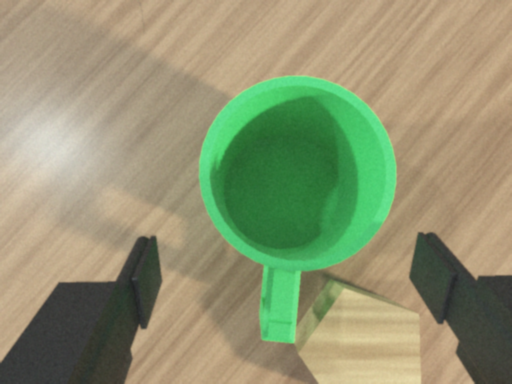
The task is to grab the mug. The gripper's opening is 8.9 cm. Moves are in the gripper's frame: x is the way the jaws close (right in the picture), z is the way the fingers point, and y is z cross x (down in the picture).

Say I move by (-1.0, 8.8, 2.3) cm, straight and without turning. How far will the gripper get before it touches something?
About 5.4 cm
